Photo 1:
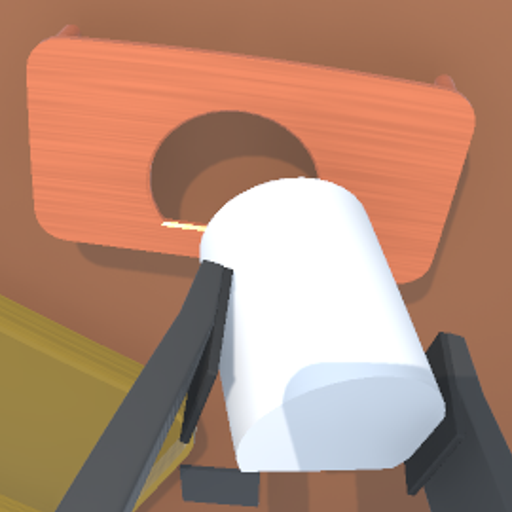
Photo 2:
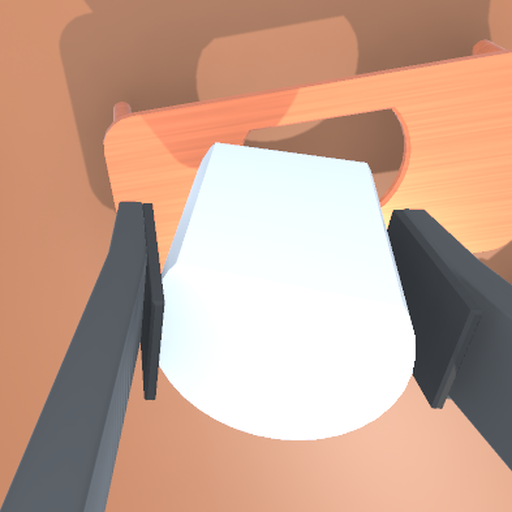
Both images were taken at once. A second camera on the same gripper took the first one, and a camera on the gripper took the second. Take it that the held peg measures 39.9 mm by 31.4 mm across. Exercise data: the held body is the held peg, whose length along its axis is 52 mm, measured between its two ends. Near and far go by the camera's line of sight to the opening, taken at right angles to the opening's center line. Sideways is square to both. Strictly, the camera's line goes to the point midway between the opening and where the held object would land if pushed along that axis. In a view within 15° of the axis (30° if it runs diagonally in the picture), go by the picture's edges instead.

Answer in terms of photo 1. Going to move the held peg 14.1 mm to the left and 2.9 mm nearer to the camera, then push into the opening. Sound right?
Not yet. Swing the held peg's tail end 15° to the left and 7° nearer to the camera, pivoting on its leading end. Twist it 12° anticlockwise, as seen from its tail end. Then make that move, and push it straight in.
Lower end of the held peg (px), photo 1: [285, 245]
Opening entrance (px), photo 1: [233, 190]
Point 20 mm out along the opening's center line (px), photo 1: [223, 237]
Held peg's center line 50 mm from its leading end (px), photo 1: [340, 431]
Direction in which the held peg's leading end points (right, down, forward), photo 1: [-0.23, -0.72, 0.65]
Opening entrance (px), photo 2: [321, 165]
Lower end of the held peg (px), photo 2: [280, 197]
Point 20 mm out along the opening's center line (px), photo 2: [349, 207]
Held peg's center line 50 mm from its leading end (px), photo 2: [273, 335]
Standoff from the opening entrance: 16.2 mm
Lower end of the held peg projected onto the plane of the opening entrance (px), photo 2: [264, 164]
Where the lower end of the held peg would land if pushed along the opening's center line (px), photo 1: [288, 207]
